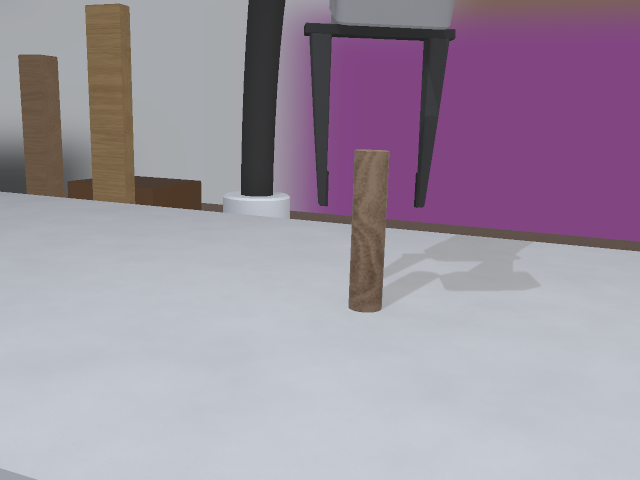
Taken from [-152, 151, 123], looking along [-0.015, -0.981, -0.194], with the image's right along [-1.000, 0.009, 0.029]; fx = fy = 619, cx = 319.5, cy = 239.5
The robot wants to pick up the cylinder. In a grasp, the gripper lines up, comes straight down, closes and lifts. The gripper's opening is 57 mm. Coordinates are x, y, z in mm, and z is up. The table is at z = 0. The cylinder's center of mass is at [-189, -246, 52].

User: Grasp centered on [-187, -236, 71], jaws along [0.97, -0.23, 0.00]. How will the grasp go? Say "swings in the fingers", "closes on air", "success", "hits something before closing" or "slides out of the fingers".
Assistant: slides out of the fingers
